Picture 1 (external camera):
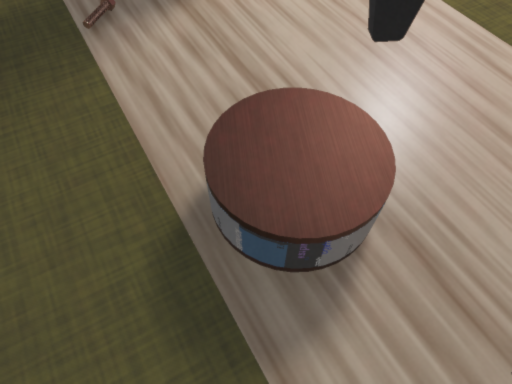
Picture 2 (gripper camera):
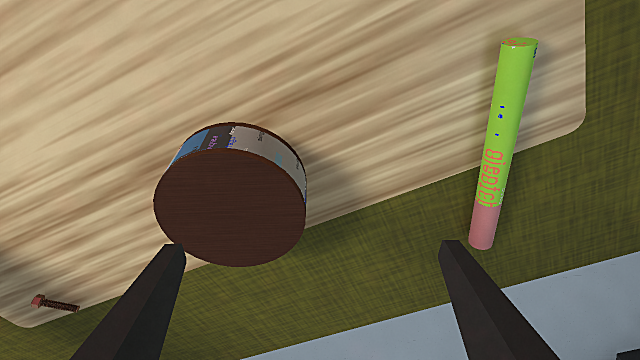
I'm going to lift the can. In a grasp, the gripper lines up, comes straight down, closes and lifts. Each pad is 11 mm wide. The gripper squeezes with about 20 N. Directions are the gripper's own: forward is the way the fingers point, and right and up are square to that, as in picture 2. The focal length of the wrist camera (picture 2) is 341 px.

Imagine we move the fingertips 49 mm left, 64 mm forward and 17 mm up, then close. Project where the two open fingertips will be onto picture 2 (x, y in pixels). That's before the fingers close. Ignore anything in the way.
(120, 139) and (318, 137)

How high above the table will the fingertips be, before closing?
21 mm

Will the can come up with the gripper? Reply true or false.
false
